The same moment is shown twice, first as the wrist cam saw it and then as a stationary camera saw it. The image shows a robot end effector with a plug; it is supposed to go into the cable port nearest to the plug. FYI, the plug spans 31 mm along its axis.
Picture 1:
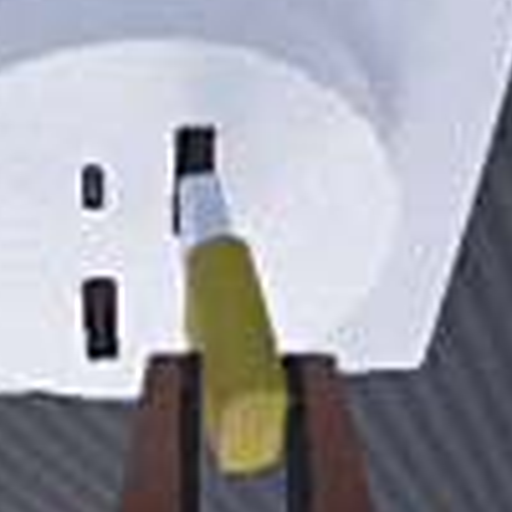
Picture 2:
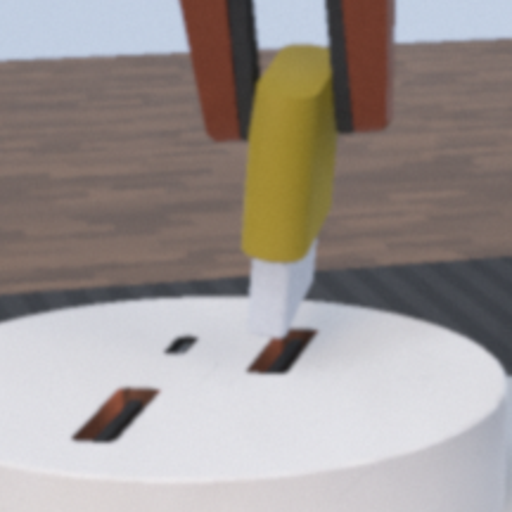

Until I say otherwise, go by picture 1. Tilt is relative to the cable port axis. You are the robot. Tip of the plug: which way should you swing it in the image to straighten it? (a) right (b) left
a

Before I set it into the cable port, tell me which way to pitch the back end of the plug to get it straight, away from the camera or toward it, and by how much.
Toward the camera by 8°

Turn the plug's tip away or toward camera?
away
